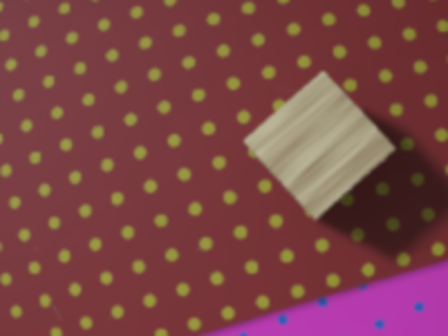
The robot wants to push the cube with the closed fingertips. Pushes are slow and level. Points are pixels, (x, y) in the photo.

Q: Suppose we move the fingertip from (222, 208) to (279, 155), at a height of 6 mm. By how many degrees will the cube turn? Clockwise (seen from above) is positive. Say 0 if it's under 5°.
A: 15
